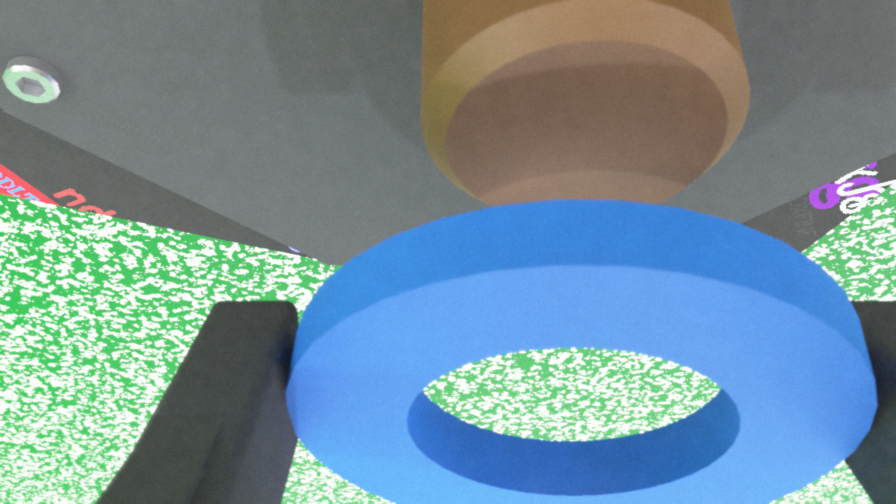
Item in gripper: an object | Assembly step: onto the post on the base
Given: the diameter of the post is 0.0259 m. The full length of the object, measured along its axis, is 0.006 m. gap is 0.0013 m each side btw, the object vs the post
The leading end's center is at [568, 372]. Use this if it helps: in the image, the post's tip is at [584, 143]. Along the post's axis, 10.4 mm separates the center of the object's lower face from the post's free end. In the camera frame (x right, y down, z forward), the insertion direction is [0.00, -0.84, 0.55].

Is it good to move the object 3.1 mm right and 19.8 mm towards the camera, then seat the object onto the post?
No. Tilt the object's back end 3° right and 4° away from the camera, pivoting on its leading end. Then make that move, and push it straight on.
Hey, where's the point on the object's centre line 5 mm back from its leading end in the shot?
[569, 422]
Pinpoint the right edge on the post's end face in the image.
[727, 128]
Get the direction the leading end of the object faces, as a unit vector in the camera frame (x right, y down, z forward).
[0.06, -0.80, 0.60]
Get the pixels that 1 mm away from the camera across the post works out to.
8.1
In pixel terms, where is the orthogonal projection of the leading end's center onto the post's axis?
[596, 252]
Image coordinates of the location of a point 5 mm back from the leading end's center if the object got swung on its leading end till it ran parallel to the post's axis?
[572, 424]
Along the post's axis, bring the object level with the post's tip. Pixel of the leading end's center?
[560, 276]
